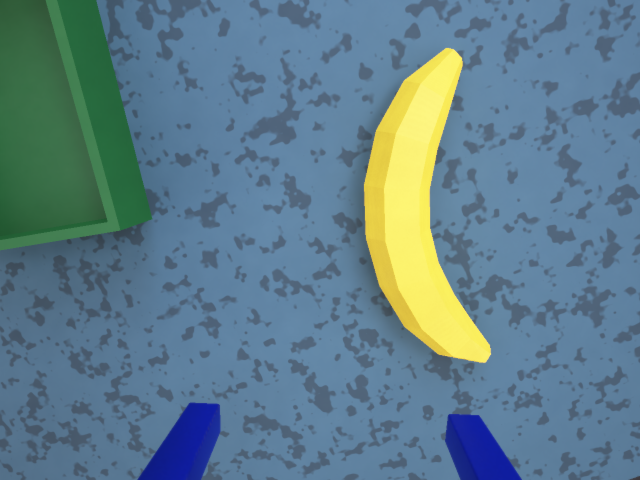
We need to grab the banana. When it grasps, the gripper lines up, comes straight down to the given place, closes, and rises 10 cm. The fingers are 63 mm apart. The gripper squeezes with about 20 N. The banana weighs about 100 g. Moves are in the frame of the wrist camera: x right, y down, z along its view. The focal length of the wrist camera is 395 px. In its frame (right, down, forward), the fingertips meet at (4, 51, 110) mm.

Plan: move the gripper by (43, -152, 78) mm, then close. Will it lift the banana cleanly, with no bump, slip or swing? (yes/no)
no

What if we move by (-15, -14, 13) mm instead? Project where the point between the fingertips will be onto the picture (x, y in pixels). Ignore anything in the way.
(284, 358)

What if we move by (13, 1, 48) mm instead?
(360, 369)

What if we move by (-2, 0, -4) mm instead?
(327, 430)

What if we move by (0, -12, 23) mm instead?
(330, 355)

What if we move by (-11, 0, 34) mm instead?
(298, 380)

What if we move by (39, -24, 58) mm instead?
(419, 303)

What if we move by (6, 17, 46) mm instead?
(342, 412)

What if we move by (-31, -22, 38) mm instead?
(246, 316)
